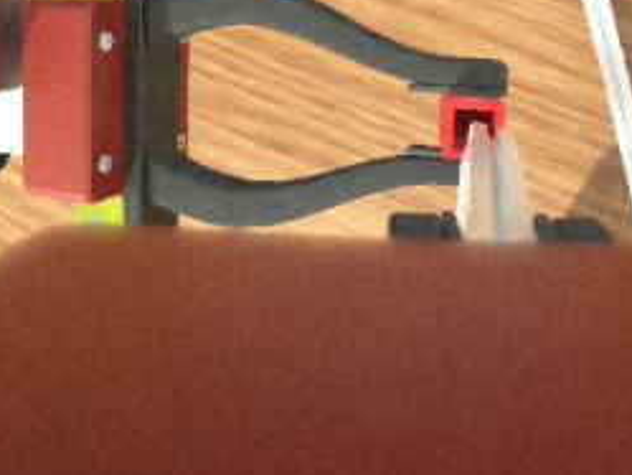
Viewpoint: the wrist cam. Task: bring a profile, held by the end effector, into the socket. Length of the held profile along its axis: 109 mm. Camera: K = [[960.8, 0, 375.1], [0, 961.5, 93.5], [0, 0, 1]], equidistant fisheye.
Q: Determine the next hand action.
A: Swing the profile's back end 3.9° right, pivoting on its tip. Twist it 12.0° counterclockwise, as seen from its back end. Shift the profile 2.6 mm left and 2.5 mm up in the image. Then slide it straight in.
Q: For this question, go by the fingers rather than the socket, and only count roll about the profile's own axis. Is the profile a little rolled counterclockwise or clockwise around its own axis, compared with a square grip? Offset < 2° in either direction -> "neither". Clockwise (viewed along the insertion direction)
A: Clockwise
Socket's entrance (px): (474, 130)
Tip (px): (487, 146)
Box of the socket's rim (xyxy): [452, 108, 496, 152]
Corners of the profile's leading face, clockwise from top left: (472, 120), (513, 131), (501, 171), (461, 161)
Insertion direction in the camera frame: [0.04, -0.12, 0.99]
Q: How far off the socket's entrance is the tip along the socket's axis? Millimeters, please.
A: Can't tell exactly when looking along the axis: probably 5 to 30 mm. A look from the side would help.
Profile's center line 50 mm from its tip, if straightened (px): (507, 191)
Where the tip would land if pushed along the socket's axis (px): (484, 140)
